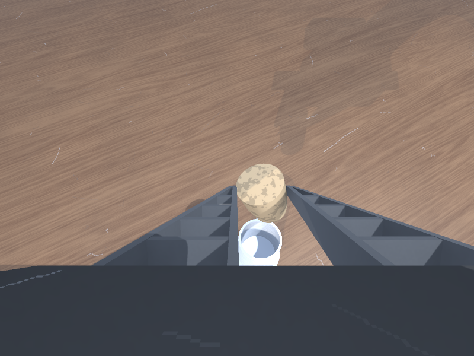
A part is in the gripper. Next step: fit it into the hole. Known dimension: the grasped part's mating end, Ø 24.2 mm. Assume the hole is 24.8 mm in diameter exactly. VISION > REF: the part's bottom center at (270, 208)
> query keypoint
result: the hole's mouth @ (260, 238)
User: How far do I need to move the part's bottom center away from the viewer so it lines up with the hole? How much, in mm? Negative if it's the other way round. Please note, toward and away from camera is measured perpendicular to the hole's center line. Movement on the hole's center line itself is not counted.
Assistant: -12
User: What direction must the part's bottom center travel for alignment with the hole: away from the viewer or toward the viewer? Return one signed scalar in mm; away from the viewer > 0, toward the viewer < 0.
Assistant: -12
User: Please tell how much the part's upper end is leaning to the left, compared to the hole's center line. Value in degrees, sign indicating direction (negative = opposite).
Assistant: 18
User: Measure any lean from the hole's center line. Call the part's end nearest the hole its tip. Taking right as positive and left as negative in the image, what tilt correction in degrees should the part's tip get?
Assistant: -18°
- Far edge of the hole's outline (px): (264, 221)
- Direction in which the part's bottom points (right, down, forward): [0.31, 0.57, 0.77]
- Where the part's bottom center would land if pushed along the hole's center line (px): (266, 222)
